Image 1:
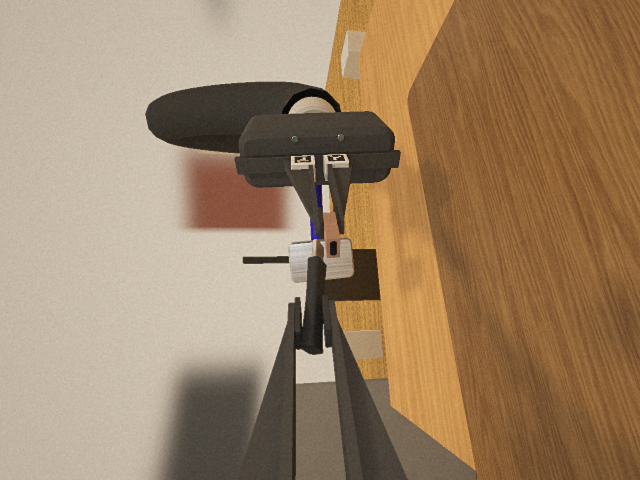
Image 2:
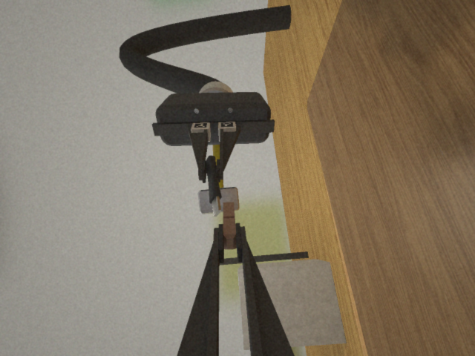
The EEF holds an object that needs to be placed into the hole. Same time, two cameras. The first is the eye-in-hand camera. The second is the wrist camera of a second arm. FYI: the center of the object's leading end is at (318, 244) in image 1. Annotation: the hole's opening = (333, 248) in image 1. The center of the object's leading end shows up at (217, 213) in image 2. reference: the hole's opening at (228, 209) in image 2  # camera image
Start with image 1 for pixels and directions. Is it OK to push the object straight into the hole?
No. Tilt the object's back end 8 deg to the right and 14 deg toward the viewer, pivoting on its tip. Turn it 27 deg clockwise, as seen from its back end. Move the object 0.0063 m to the right and 0.0048 m away from the viewer. Then guide it straight in.

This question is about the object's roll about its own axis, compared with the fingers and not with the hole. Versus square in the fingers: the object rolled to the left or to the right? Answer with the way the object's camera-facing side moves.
left

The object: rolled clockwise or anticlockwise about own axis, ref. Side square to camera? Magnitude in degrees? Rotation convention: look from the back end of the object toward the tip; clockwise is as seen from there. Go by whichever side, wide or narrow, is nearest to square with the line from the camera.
anticlockwise, 30 deg
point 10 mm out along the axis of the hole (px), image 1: (335, 263)
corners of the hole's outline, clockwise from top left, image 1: (329, 241), (337, 240), (336, 255), (329, 255)
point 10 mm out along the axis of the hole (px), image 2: (228, 198)
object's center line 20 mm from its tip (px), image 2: (213, 187)
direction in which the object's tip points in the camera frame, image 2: [0.18, 0.75, -0.64]
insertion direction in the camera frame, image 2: [0.06, 0.57, -0.82]
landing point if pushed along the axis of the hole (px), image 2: (217, 215)
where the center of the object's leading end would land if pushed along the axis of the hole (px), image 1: (318, 241)

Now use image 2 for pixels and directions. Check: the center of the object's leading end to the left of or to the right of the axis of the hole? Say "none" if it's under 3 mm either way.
left

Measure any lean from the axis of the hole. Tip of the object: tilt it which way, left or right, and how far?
7° to the left

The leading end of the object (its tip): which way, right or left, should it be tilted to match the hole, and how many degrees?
Left, 7°
